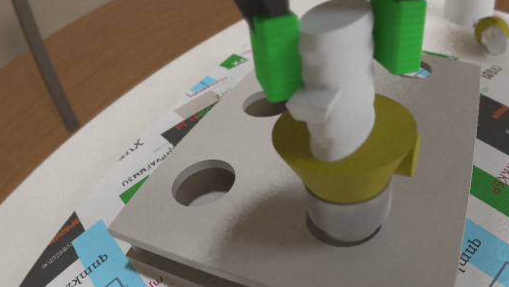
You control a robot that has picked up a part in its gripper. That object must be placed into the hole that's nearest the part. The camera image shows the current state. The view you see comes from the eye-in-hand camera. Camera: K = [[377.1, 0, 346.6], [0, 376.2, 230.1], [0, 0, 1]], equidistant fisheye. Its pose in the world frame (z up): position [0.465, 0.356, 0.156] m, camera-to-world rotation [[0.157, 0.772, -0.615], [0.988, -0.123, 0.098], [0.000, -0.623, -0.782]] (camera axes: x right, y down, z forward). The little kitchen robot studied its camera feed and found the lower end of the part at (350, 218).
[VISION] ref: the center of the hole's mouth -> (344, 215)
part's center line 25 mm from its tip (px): (346, 163)
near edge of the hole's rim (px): (343, 247)
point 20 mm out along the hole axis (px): (343, 174)
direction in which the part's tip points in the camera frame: [0.05, 0.63, 0.78]
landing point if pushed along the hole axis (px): (350, 224)
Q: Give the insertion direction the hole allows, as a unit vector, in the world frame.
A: [0.00, 0.00, -1.00]
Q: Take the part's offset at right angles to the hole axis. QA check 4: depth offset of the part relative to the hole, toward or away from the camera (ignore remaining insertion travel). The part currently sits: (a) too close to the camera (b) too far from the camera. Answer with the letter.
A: a
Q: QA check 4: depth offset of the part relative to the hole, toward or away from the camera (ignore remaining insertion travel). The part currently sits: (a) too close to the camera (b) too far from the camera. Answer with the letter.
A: a
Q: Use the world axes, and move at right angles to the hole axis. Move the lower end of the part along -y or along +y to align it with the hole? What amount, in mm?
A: -y, 1 mm
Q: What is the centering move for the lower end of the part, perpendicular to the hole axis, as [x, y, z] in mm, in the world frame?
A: [-4.4, -1.4, 0.0]
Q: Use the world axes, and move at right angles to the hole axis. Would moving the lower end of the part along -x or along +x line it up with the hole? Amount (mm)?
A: -x, 4 mm
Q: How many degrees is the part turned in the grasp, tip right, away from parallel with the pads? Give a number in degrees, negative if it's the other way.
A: 2
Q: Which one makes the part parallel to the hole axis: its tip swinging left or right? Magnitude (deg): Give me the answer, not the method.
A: left, 3°
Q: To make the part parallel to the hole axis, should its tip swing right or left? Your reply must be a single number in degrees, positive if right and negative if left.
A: -3
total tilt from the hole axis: 3°
